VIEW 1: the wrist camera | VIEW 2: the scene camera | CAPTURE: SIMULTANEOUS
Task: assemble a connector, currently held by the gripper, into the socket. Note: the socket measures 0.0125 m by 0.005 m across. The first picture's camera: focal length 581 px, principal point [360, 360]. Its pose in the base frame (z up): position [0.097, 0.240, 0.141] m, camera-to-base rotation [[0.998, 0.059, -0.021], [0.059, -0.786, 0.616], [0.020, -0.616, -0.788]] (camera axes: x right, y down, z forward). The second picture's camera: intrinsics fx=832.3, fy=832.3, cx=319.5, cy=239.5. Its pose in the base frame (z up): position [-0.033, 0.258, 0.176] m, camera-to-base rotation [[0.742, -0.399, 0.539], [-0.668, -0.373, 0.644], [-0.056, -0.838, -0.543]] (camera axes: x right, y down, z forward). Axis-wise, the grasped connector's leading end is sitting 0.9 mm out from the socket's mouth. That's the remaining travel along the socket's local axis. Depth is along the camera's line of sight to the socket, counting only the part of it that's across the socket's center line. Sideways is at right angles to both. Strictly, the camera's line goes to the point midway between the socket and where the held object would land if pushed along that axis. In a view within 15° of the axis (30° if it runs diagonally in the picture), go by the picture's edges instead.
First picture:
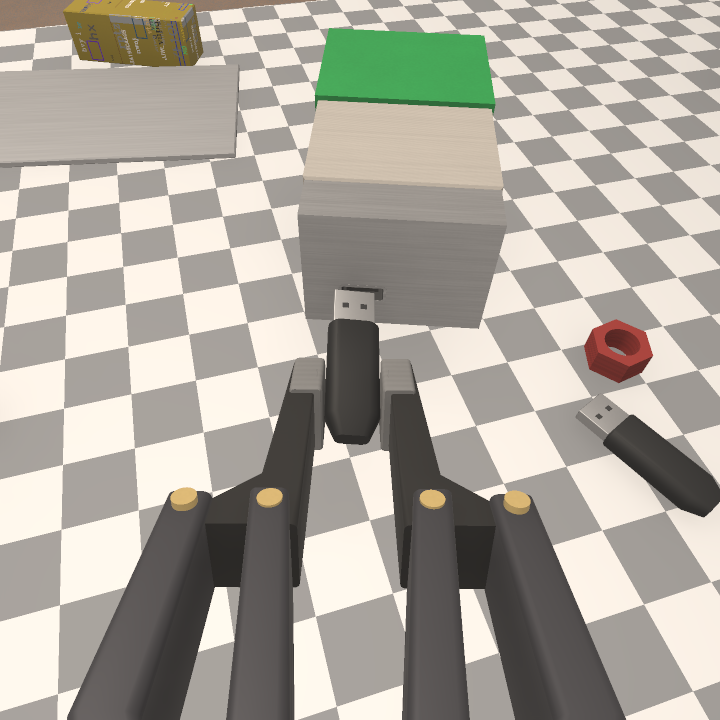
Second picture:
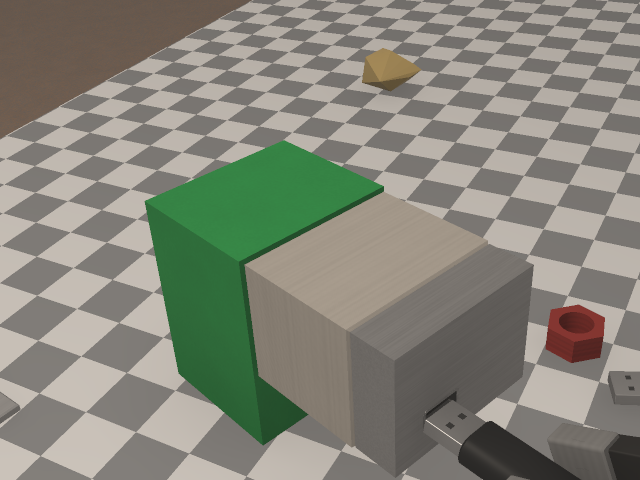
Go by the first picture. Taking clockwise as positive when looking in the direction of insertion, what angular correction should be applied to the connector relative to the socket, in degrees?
-7°

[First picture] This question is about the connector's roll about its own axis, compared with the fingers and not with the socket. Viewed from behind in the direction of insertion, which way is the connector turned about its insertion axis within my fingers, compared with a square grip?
Clockwise

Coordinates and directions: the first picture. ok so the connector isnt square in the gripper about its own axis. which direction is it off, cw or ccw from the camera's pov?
cw

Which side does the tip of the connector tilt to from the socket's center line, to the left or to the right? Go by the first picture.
Left

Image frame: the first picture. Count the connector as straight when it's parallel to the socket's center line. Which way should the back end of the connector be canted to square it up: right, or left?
It should be canted left.
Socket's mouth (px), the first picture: [362, 293]
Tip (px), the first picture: [353, 295]
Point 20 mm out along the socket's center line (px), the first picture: [358, 344]
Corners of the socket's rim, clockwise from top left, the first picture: [341, 286], [383, 288], [382, 300], [341, 298]
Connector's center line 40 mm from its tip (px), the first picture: [352, 414]
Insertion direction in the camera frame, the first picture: [0.06, -0.79, 0.62]
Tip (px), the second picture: [437, 415]
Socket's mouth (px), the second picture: [441, 408]
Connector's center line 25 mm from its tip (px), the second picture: [517, 469]
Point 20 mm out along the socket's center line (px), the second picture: [501, 448]
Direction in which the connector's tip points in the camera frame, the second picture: [-0.71, -0.42, 0.56]
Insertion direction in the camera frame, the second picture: [-0.67, -0.37, 0.64]
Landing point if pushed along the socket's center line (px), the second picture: [434, 413]
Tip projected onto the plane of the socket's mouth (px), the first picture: [353, 293]

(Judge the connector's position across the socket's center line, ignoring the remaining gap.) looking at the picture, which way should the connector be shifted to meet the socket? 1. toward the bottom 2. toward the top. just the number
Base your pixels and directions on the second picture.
2

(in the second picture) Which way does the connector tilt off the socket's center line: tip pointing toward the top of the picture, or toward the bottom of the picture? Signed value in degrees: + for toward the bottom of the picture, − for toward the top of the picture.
-1
